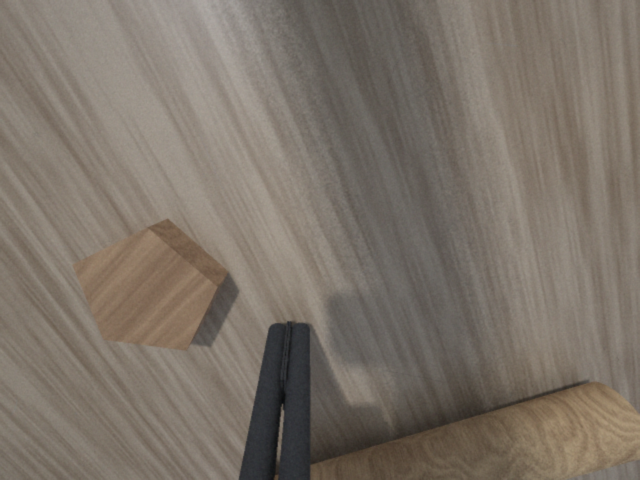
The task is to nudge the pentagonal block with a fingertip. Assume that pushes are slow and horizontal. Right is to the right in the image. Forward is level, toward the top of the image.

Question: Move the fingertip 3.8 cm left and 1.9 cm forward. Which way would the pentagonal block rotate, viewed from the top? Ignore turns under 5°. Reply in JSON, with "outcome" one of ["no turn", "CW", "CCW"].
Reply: {"outcome": "no turn"}

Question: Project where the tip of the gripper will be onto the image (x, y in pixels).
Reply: (194, 297)

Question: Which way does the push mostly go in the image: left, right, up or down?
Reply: left

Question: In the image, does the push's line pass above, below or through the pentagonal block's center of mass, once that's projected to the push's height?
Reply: Through it
